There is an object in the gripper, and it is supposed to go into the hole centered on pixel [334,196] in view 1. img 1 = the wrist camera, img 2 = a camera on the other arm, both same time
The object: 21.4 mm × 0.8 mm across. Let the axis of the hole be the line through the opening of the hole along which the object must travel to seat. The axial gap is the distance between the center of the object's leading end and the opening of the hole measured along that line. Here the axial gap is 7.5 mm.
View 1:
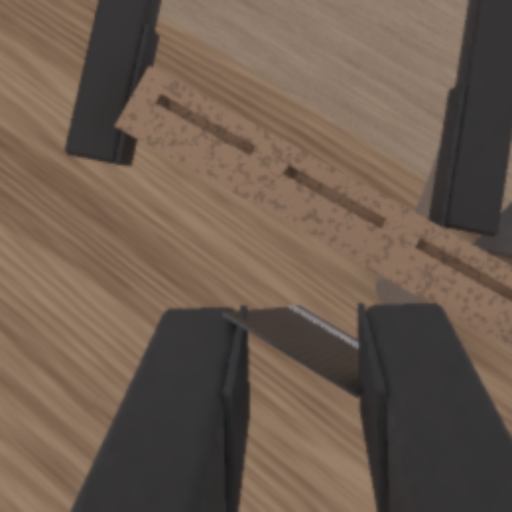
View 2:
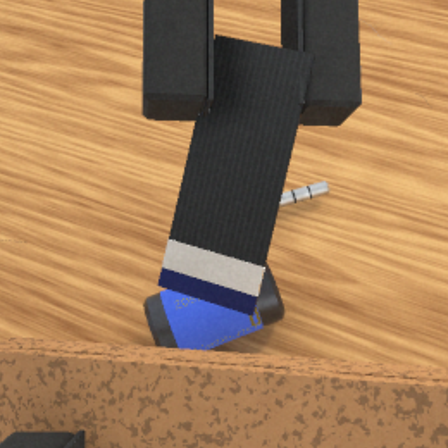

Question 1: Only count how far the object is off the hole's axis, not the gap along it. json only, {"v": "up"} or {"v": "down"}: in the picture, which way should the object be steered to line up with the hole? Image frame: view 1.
{"v": "up"}
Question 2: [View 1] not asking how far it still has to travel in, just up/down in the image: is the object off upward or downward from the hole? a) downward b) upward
a
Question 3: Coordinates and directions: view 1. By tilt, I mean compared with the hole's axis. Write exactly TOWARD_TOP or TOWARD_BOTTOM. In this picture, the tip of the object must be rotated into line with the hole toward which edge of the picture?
TOWARD_TOP
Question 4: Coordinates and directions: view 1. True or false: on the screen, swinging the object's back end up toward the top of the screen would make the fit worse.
True
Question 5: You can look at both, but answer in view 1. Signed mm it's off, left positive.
-2 mm
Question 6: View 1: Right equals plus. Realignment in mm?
-2 mm
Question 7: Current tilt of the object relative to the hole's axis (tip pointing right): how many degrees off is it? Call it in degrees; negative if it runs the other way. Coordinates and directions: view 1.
11
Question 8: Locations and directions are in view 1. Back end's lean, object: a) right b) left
b
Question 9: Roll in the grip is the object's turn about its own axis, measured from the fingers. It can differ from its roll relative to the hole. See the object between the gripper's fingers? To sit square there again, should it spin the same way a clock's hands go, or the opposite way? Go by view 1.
It should spin the opposite way to a clock's hands, by 30°.
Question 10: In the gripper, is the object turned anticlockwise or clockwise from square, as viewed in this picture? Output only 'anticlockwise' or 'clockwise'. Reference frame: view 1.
clockwise
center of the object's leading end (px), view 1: x=345, y=335
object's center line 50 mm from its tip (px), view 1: x=292, y=352
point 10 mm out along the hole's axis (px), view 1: x=336, y=198
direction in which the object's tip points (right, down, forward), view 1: [0.22, 0.27, 0.94]
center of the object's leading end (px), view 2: x=204, y=300
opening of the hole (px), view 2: x=224, y=362
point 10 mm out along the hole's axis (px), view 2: x=225, y=303
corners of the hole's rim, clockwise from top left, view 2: x=161, y=359, x=167, y=356, x=290, y=366, x=286, y=368
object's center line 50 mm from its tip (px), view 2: x=261, y=57
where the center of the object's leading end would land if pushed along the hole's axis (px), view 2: x=204, y=338
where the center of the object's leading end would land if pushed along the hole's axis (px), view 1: x=343, y=327
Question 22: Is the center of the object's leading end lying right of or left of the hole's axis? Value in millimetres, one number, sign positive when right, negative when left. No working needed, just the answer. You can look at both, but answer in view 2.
-4
